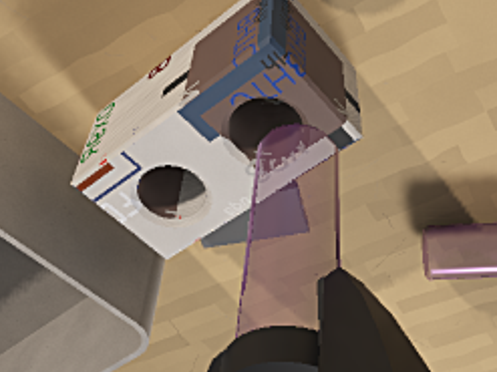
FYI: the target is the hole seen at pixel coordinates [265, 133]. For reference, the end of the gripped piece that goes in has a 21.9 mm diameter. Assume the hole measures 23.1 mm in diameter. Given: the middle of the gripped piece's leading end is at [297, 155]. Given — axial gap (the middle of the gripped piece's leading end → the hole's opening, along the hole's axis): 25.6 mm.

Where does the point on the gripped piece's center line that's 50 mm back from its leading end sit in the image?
[290, 297]

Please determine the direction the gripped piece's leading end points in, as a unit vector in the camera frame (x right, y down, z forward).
[0.05, -0.68, 0.73]

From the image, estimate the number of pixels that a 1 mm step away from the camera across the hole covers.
2.7

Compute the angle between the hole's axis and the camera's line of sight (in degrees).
34.8 deg

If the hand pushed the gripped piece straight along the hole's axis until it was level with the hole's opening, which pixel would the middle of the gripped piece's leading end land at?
[298, 103]

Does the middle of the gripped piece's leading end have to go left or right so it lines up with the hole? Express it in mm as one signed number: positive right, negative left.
-9.5

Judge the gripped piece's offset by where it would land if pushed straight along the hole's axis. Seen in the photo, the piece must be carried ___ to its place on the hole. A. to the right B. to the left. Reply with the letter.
B

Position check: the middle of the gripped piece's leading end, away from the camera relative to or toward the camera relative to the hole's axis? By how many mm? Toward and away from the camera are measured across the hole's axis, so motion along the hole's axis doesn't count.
Toward, 11.1 mm

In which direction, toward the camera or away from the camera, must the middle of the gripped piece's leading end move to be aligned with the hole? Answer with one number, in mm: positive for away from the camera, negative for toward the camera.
11.1

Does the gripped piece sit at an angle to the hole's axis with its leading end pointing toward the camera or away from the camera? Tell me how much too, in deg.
Toward, 1.7 deg

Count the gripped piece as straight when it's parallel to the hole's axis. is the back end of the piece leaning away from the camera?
yes
